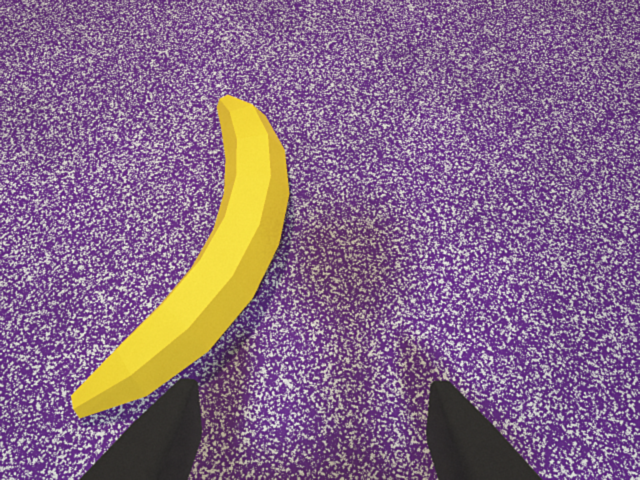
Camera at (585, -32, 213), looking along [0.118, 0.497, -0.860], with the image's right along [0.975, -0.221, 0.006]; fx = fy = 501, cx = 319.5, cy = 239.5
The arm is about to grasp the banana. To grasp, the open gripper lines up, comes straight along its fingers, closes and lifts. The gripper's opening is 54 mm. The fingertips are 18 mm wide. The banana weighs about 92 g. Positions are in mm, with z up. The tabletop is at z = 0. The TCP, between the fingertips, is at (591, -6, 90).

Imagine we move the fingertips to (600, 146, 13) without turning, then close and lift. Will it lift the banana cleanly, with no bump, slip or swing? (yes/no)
yes

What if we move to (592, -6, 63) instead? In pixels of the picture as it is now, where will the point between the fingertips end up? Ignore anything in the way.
(320, 428)

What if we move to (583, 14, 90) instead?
(268, 335)

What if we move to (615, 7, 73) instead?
(386, 354)

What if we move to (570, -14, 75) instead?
(242, 471)

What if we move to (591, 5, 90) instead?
(307, 362)

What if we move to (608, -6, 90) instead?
(383, 391)
